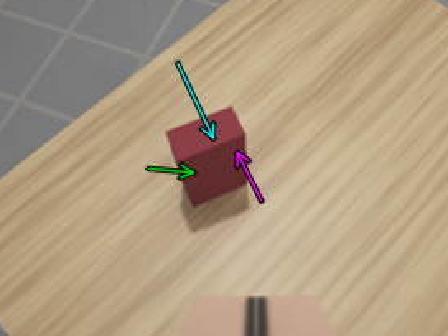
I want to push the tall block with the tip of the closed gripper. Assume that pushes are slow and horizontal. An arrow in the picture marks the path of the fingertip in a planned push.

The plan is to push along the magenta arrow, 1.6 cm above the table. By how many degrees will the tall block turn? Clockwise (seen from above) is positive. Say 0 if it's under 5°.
-48
